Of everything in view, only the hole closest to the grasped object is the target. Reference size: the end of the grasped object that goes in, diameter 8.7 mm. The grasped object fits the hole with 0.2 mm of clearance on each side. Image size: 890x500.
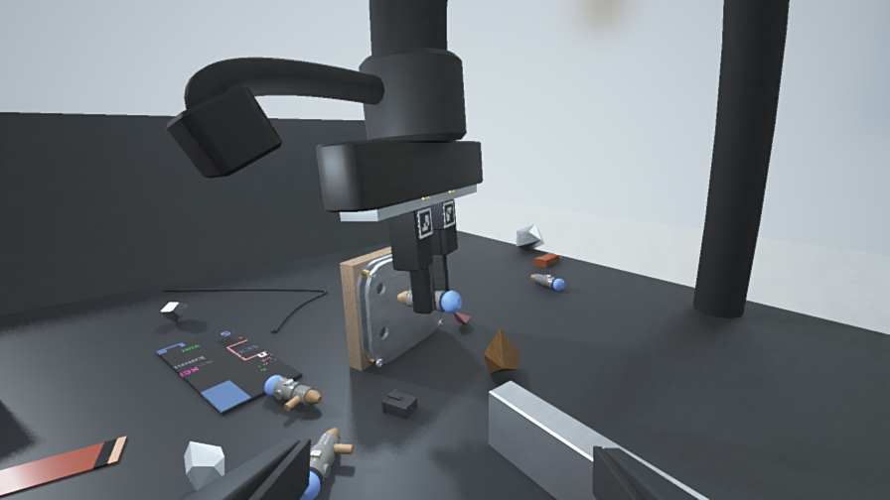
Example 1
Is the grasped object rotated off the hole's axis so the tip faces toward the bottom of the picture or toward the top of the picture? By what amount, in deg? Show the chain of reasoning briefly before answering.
Tip at (399, 297)
30 mm back along its center line: (440, 301)
If it were straight, that would be at (437, 306)
The difference has a component of 6.2 px toward the top of the picture
At about 1.64 px/mm, that's 6.2 / 1.64 = 3.8 mm
Its back end leans asin(3.8 / 30) = 7° that way, so its tip points toward the bottom of the picture
=> down, 7°

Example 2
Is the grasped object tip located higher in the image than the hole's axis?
no

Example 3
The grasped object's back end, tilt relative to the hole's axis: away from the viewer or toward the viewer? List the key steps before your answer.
If it were straight, the grasped object would be seen about 52° from end-on
It's seen about 58° from end-on
Its back end leans 58 - 52 = 6° away from the viewer, so its tip points toward the viewer
=> away

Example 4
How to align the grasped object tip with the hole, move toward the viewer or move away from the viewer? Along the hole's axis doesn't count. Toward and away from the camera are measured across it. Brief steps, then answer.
Tip at (399, 297), hole at (381, 288)
Gap along the axis ≈ 24.9 mm
Pushed straight in, it lands at (370, 290)
Its miss has a component of 9.6 px toward the viewer
Scale that way ≈ 0.96 px/mm
Offset = 9.6 / 0.96 = 10.0 mm
=> away

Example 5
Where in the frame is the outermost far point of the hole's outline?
(385, 289)

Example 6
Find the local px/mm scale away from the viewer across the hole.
0.9

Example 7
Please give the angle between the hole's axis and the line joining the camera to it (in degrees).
49°

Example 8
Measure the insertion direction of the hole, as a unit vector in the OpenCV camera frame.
[-0.84, -0.13, 0.53]

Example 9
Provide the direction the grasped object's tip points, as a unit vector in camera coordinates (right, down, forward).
[-0.91, -0.03, 0.42]
